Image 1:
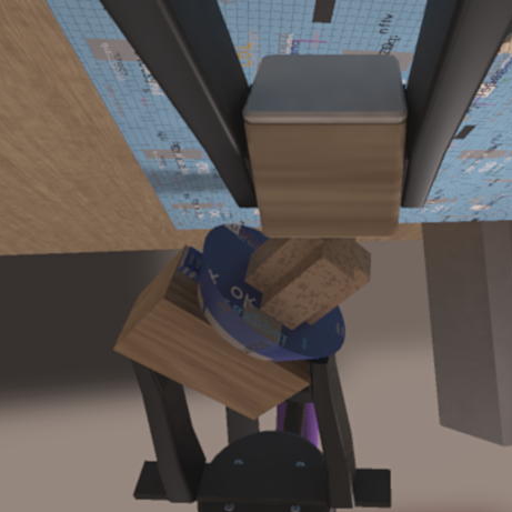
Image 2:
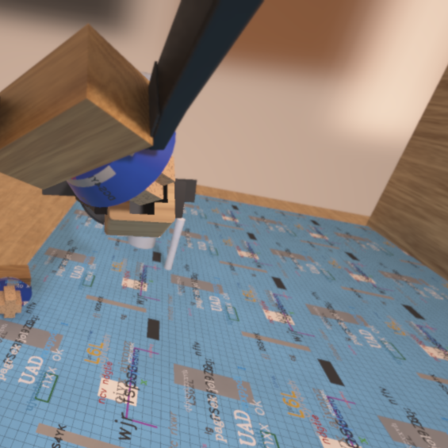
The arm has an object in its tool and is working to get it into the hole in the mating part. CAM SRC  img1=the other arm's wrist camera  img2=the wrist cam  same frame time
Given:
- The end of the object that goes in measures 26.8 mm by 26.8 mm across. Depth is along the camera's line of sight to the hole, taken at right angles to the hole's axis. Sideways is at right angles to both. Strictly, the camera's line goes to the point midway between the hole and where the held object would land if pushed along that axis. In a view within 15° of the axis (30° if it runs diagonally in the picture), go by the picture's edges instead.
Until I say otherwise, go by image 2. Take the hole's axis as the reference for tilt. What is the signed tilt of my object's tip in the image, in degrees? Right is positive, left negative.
40°
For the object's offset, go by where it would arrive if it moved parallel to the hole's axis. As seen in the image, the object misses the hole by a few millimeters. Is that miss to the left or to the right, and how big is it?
To the right, 2 mm
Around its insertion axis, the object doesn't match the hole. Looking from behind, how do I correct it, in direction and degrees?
Clockwise by 2°
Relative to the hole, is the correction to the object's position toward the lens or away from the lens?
Toward the lens
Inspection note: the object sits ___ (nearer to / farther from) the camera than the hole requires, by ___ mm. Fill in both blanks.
Farther from, 2 mm
